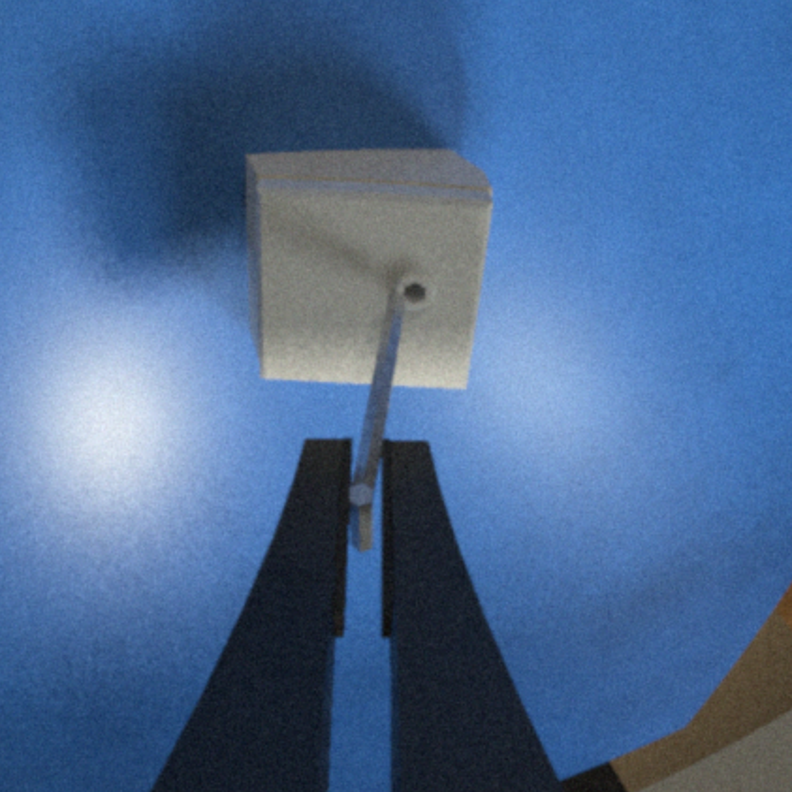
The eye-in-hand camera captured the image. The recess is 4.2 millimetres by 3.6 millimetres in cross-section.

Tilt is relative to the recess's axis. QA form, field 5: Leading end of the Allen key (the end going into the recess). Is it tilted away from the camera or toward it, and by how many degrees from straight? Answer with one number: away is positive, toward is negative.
-18°
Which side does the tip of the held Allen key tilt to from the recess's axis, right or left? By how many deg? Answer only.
right, 10°
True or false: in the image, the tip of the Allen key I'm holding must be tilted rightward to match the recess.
False
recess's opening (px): [414, 293]
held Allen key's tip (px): [397, 298]
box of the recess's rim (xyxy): [403, 282, 425, 303]
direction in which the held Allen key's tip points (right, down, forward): [0.15, -0.77, 0.62]
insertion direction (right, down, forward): [0.01, -0.53, 0.85]
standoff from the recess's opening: 2 mm
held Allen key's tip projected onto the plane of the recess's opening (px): [397, 294]
